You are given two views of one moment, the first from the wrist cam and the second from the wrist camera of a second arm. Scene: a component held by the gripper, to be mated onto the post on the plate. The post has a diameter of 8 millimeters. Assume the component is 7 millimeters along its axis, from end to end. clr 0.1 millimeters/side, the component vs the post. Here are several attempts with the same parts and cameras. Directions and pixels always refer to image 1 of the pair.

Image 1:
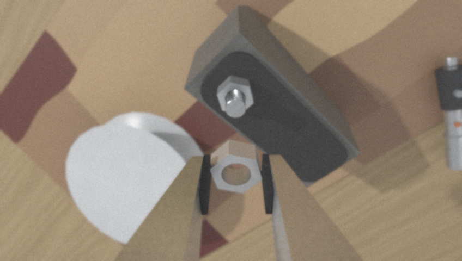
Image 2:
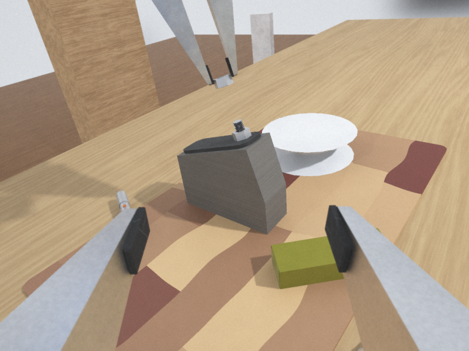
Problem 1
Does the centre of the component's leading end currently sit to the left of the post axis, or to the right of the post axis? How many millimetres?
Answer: 0.0 mm
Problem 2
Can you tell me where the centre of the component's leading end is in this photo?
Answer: (236, 158)
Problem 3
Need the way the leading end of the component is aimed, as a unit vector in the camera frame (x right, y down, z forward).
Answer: [0.00, -0.56, 0.83]

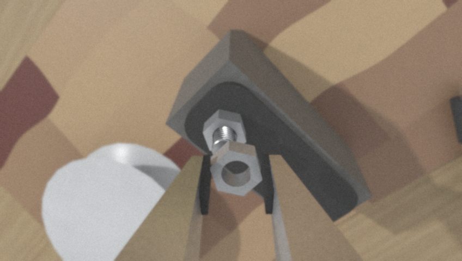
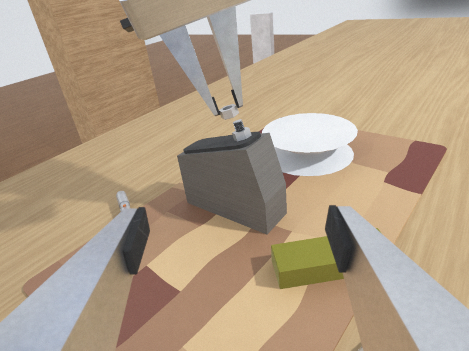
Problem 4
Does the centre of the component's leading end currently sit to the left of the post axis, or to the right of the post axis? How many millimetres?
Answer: Right, 3.7 mm
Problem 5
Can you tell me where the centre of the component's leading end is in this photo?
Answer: (236, 161)
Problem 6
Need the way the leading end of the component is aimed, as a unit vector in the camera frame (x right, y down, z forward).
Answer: [0.00, -0.38, 0.93]

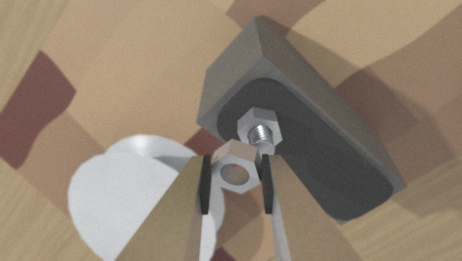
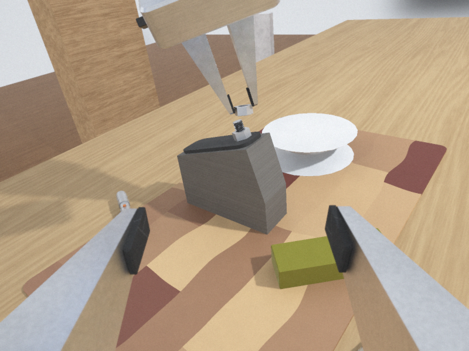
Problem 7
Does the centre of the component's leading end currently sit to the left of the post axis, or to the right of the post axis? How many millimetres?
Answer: Left, 6.8 mm
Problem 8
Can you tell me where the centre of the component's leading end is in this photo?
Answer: (239, 158)
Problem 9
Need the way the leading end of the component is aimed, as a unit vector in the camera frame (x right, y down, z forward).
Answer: [0.21, -0.56, 0.80]

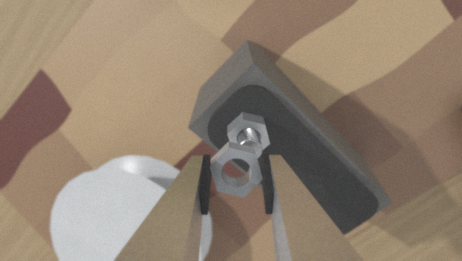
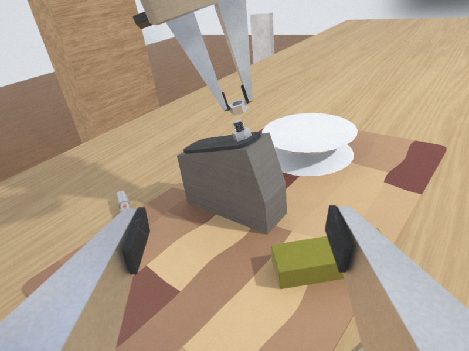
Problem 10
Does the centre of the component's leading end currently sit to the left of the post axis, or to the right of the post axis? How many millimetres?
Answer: Left, 4.6 mm
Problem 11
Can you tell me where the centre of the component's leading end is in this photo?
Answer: (235, 164)
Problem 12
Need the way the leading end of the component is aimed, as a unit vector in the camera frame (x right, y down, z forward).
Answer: [-0.02, -0.21, 0.98]

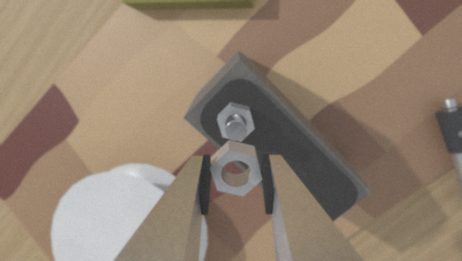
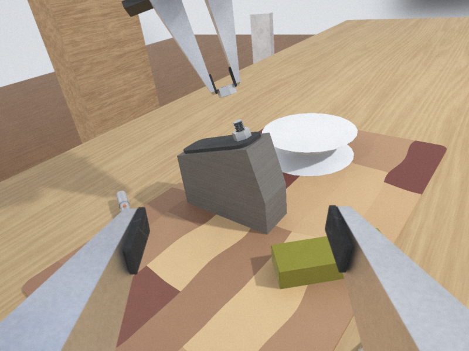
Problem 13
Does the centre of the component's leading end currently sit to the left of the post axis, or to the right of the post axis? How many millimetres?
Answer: Left, 0.1 mm
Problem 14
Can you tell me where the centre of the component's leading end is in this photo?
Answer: (236, 162)
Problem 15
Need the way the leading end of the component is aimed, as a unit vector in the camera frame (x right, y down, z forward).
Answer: [0.00, -0.37, 0.93]
